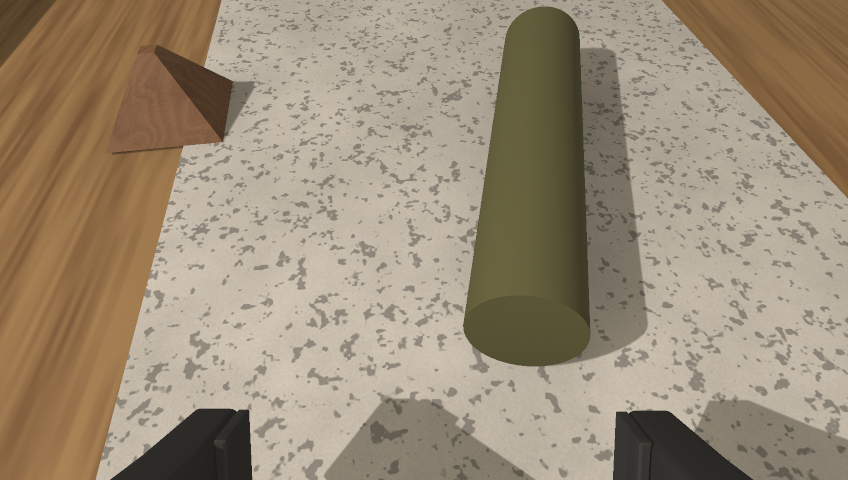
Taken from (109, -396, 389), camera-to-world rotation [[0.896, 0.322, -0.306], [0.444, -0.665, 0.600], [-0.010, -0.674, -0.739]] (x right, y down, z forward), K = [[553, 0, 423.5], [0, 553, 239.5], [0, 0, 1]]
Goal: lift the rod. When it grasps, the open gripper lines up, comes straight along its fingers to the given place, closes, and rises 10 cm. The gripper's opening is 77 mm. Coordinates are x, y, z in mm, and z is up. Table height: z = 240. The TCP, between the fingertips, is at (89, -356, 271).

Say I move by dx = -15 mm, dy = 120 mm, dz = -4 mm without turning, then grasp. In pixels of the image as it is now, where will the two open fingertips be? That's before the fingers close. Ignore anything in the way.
(433, 139) and (649, 139)

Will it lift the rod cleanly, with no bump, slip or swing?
Yes.
